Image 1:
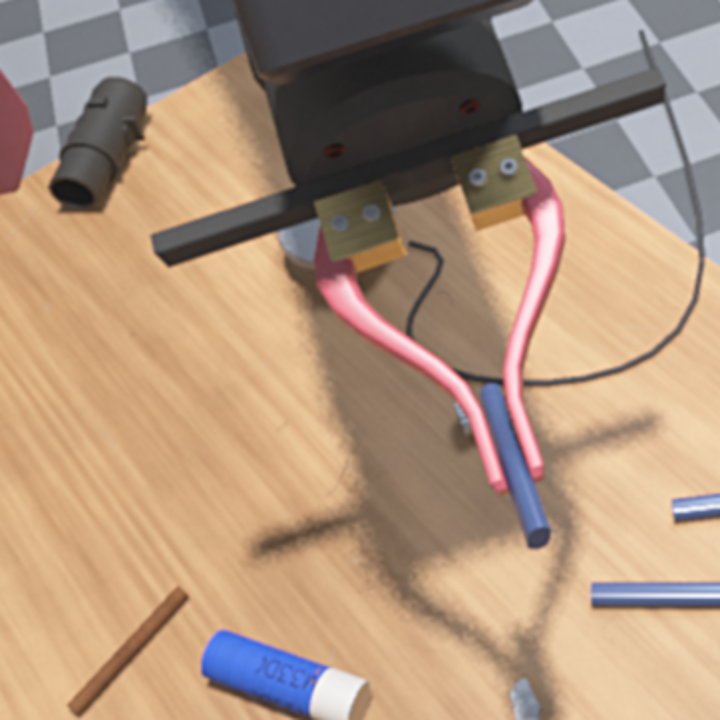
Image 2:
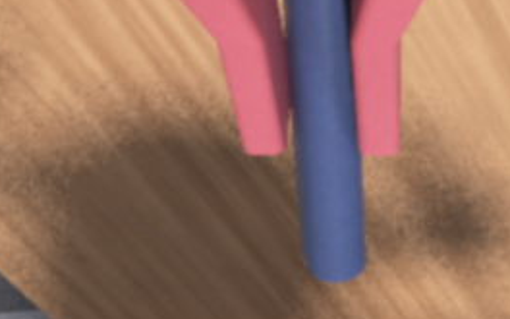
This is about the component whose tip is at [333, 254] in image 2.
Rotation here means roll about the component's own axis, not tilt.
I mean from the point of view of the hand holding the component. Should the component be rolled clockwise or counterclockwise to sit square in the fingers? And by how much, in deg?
19.1° clockwise
